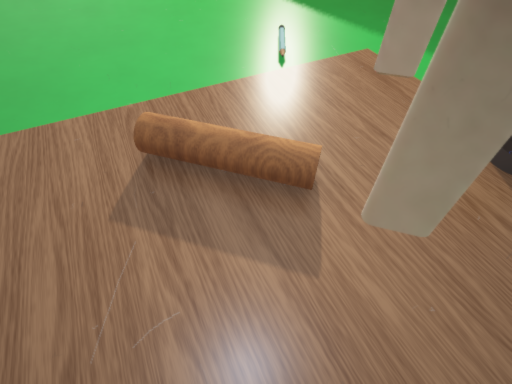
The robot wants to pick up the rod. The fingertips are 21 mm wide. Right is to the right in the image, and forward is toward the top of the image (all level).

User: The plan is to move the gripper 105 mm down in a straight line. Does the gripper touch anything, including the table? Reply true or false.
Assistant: true
